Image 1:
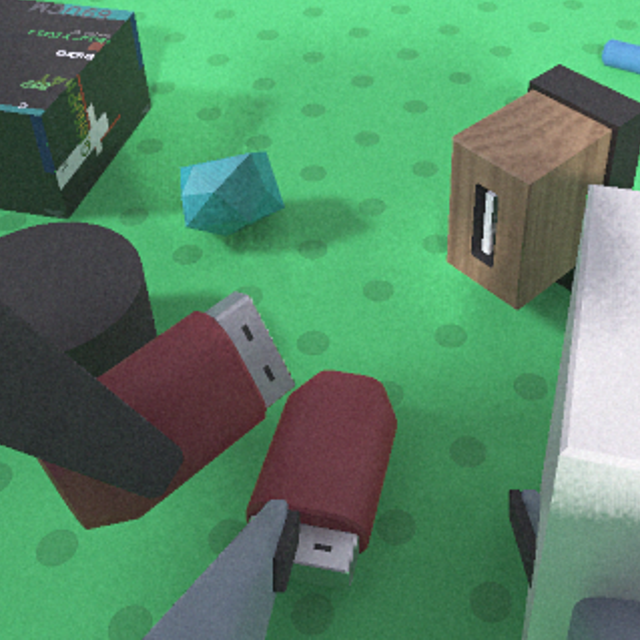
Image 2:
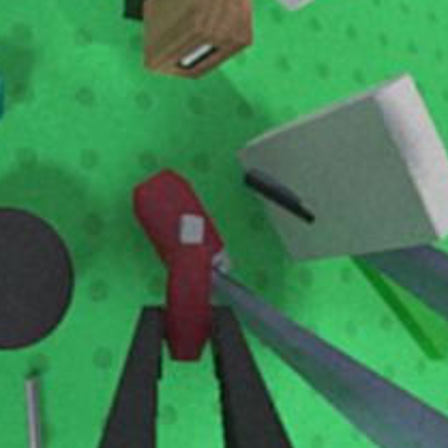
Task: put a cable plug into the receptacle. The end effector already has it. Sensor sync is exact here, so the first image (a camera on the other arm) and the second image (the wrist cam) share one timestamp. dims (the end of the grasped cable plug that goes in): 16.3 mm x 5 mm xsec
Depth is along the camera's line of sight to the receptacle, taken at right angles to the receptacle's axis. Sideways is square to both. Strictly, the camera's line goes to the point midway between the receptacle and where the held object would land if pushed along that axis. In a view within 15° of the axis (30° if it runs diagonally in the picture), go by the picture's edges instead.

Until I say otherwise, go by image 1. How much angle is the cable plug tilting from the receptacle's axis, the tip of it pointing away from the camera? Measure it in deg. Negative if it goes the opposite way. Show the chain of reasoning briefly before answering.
Tip at (266,338)
30 mm back along its center line: (86,472)
If it were straight, that would be at (80,458)
The difference has a component of 3.2 px away from the camera
At about 1.44 px/mm, that's 3.2 / 1.44 = 2.2 mm
Its rear end leans asin(2.2 / 30) = 4° that way, so its tip points toward the camera
Answer: -4

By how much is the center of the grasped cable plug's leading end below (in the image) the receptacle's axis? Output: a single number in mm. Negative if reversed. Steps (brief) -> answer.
Tip at (266,338), receptacle at (484,226)
Gap along the axis ≈ 44.0 mm
Pushed straight in, it lands at (469,205)
Its miss has a component of 25.4 px up in the image
Scale that way ≈ 5.84 px/mm
Offset = 25.4 / 5.84 = 4.3 mm
Answer: -4.3

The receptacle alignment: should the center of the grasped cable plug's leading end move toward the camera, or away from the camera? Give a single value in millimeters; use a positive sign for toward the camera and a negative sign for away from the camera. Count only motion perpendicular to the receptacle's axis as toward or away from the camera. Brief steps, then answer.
Image 1: tip at (266,338), receptacle at (484,226)
Image 2: tip at (191,219), receptacle at (196,57)
Let g be the gap along the axis, d the offset away from image 1's camera, and s the offset downward in image 1
s ≈ -4.3 mm
In image 1 it looks 35.6 mm out along the axis: 0.81 g + 0.59 d + 0.01 s = 35.6
In image 2 it looks -1.8 mm across the axis (right is positive): -0.92 d + 0.38 s = -1.8
Solving: g = 43.9 mm, d = 0.2 mm
Answer: 0.2

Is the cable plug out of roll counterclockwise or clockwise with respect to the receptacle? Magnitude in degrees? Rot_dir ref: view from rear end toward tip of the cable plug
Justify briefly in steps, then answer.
Across its tip, its midline runs from (241,292) to (289,382)
Matched to the receptacle, that would run from (257,301) to (274,372)
So it's rolled about 28° counterclockwise
Answer: 28° counterclockwise

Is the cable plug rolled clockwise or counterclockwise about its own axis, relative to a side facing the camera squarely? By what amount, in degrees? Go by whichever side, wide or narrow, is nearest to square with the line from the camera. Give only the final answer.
25° clockwise

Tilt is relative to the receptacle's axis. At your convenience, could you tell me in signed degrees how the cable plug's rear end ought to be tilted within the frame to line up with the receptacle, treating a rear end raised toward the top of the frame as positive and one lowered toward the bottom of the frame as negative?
+3°

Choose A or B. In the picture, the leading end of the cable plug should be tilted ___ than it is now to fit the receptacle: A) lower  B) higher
A

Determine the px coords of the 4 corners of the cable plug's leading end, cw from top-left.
(234,289), (250,294), (297,386), (281,379)

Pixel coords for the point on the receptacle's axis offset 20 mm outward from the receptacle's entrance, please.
(400,283)

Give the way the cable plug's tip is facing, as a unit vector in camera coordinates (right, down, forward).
[0.71, -0.49, 0.50]

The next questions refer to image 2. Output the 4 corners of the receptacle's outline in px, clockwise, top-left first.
(172,66), (203,44), (221,48), (189,70)

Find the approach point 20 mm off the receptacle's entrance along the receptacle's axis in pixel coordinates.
(197,129)

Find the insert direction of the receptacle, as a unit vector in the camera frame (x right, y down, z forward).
[0.00, -0.99, 0.12]

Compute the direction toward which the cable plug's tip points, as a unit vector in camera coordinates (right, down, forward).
[0.04, -1.00, 0.03]

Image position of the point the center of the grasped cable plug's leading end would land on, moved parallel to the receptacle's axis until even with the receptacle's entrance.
(189,51)

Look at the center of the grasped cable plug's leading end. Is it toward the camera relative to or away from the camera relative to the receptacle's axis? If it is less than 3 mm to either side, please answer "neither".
toward

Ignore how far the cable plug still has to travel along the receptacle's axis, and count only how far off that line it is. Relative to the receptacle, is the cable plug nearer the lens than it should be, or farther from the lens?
Nearer
